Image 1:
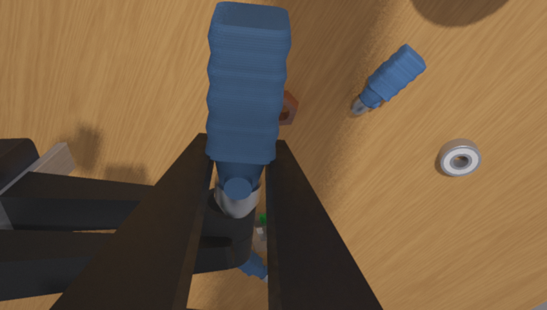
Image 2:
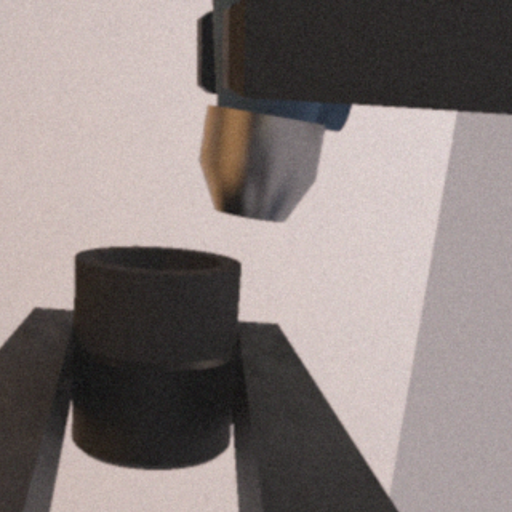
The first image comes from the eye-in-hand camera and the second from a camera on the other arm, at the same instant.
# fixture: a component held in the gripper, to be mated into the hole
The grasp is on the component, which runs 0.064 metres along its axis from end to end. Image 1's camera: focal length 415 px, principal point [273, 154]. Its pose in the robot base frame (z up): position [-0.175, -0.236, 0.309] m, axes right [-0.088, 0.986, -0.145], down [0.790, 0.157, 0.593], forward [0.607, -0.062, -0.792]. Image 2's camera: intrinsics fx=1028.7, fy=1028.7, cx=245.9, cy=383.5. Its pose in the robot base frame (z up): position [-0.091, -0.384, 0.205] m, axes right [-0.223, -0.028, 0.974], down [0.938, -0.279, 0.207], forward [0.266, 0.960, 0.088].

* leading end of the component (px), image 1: [236, 208]
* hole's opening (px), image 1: [228, 201]
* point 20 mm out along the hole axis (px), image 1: [231, 153]
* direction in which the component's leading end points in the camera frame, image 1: [-0.11, 0.82, 0.56]
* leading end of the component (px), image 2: [249, 215]
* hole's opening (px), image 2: [159, 259]
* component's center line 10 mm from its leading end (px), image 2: [263, 134]
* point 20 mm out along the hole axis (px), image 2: [166, 89]
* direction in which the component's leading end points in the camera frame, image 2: [-0.17, 0.95, 0.26]
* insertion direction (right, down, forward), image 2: [-0.06, 0.96, 0.28]
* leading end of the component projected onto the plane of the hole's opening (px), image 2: [246, 258]
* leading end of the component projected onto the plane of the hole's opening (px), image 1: [235, 221]

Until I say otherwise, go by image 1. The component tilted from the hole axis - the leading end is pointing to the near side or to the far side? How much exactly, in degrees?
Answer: 6 degrees to the far side

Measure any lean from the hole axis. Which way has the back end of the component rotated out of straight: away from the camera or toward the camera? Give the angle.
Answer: Toward the camera, 6°

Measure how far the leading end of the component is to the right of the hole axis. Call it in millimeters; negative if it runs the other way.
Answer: 3

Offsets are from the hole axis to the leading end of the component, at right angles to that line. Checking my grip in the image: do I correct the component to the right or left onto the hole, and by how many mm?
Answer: Left, 3 mm

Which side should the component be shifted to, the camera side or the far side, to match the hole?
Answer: The far side, 12 mm.

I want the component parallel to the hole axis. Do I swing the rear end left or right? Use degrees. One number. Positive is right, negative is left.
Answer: 0

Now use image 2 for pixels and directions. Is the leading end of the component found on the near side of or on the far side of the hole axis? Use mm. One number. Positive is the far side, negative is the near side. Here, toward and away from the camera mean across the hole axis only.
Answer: 5

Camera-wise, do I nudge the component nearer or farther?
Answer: nearer
